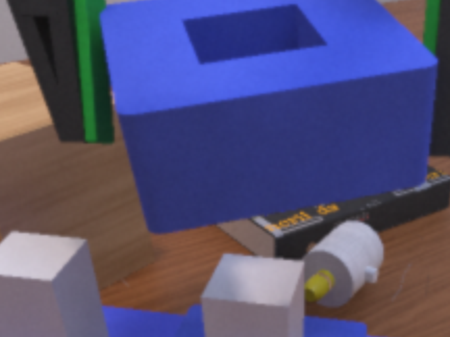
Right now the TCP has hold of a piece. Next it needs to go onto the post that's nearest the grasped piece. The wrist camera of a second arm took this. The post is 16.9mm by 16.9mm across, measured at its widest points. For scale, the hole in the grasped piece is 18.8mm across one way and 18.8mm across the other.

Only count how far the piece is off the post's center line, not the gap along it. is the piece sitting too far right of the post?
yes
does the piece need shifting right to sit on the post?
no
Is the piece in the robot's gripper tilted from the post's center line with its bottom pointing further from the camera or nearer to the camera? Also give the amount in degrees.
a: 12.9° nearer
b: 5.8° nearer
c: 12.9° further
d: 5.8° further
d
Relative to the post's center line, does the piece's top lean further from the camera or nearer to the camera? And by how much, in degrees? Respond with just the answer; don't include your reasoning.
nearer, 5.8°
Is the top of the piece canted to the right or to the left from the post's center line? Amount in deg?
left, 4.0°
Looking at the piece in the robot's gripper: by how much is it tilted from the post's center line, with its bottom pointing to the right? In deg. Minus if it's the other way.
4.0
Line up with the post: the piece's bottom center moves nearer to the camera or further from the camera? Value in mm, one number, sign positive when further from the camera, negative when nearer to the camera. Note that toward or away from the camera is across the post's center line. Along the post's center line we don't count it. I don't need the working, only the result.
-1.0
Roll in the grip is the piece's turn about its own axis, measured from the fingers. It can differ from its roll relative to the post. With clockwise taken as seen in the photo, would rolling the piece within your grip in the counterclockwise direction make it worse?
Yes
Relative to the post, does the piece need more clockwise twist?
Yes.
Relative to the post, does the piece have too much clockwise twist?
No.
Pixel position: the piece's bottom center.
[262, 144]
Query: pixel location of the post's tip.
[254, 278]
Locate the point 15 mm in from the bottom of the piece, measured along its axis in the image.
[253, 51]
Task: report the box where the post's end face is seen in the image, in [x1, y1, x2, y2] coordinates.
[200, 253, 304, 306]
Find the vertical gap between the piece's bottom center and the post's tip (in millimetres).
25.5 mm
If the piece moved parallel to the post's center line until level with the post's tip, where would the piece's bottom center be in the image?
[266, 275]
